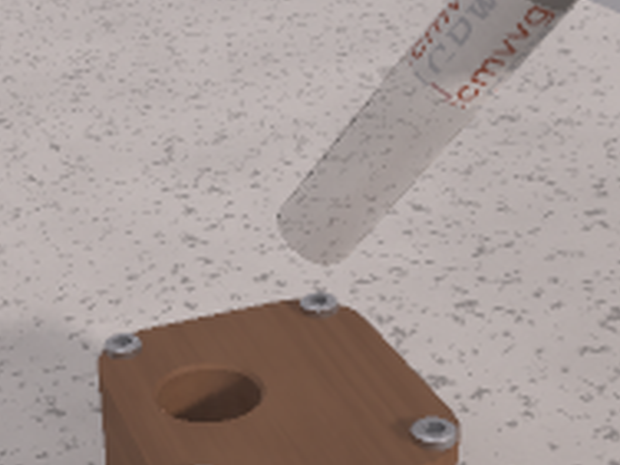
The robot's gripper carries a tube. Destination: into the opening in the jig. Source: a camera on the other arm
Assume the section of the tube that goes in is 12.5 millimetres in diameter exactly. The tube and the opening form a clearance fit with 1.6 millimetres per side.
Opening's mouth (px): (208, 391)
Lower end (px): (309, 236)
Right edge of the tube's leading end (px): (341, 249)
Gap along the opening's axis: 18 mm
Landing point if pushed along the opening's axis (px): (308, 338)
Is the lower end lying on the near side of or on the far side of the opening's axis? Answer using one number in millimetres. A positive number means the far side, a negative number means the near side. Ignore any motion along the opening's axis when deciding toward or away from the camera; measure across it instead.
15
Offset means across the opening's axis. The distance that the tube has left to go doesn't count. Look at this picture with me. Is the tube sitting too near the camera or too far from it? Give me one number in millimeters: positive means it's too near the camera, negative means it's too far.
-15 mm
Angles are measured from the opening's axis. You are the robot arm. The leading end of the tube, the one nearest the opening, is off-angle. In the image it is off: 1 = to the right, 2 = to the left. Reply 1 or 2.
2
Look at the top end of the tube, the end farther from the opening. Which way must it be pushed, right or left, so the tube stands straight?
Left
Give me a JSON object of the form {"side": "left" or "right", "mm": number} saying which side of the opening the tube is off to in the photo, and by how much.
{"side": "right", "mm": 15}
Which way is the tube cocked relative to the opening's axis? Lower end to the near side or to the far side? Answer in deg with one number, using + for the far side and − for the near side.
15
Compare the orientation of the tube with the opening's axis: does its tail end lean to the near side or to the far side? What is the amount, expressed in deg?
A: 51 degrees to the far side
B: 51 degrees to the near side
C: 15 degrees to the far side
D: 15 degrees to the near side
D
